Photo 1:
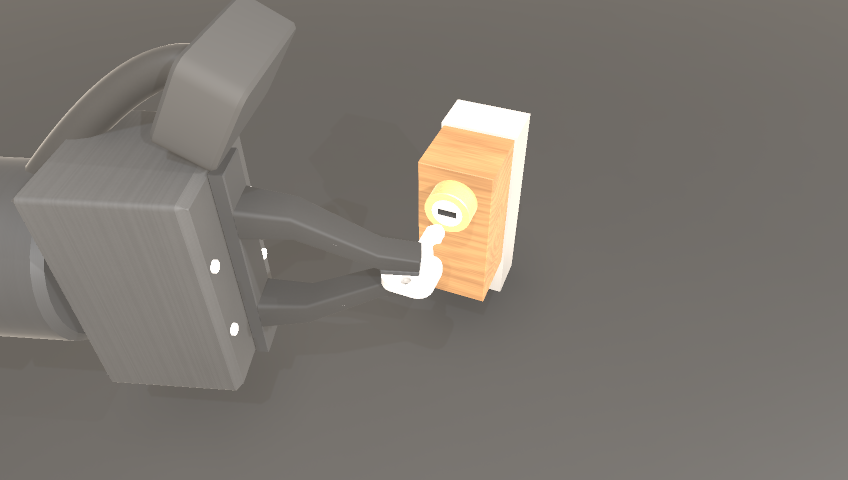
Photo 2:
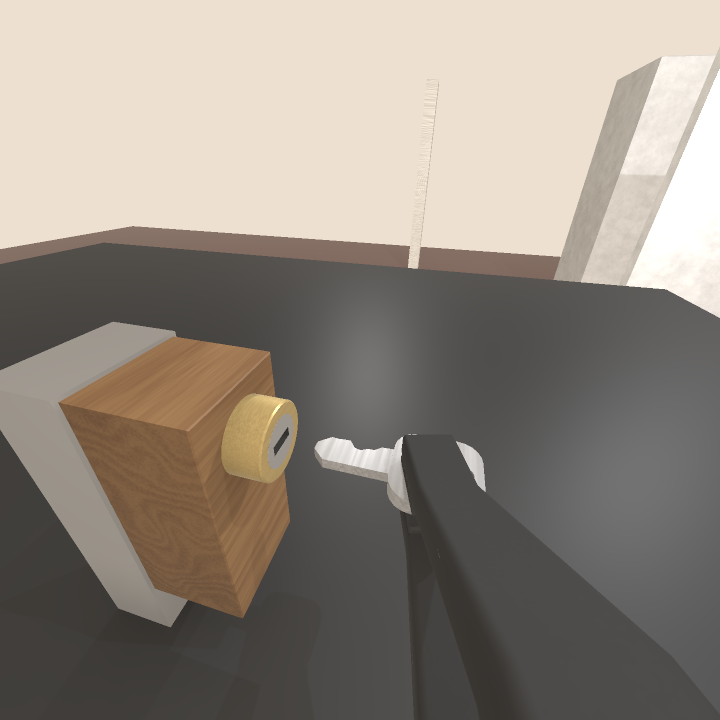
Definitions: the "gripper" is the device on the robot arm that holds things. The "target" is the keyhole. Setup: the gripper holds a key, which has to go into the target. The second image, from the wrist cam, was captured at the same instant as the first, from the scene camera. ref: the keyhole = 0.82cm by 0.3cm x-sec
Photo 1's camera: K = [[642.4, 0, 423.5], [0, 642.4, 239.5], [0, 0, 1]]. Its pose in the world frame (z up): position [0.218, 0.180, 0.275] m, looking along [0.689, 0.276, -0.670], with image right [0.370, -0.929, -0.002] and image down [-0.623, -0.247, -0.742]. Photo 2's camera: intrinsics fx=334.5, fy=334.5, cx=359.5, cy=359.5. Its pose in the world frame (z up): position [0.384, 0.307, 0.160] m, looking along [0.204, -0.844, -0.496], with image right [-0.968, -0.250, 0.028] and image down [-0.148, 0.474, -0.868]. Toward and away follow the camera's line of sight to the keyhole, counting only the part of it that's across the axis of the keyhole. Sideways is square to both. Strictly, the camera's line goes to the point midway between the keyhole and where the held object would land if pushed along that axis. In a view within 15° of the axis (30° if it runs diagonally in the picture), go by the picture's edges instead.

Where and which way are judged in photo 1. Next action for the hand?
It's lined up and straight, so slide it straight in.
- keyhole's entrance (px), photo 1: (446, 213)
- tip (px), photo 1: (438, 227)
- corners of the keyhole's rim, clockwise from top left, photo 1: (437, 208), (456, 213), (455, 218), (437, 213)
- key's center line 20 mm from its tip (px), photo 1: (420, 257)
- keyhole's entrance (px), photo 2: (281, 440)
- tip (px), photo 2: (316, 448)
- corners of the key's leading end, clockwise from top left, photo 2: (317, 441), (318, 449), (314, 456), (314, 448)
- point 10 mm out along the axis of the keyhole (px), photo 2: (318, 448)
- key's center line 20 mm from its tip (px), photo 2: (396, 466)
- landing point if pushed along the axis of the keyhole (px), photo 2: (281, 441)
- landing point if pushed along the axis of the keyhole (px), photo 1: (446, 213)
